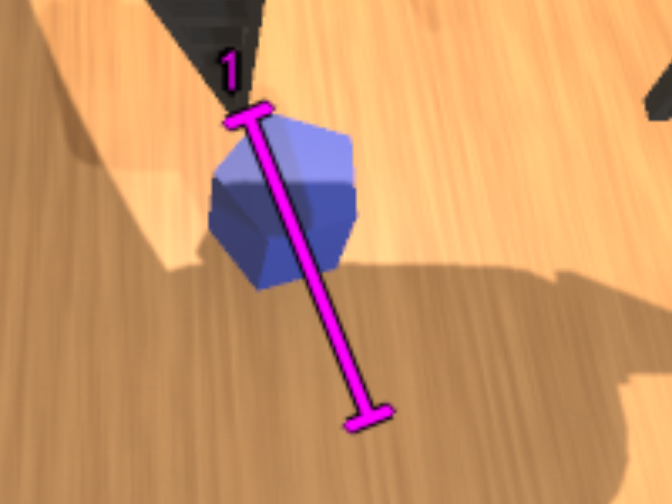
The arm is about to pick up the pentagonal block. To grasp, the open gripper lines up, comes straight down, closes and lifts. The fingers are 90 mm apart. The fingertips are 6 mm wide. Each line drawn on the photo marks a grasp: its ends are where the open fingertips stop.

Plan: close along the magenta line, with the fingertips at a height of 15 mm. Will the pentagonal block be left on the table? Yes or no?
No
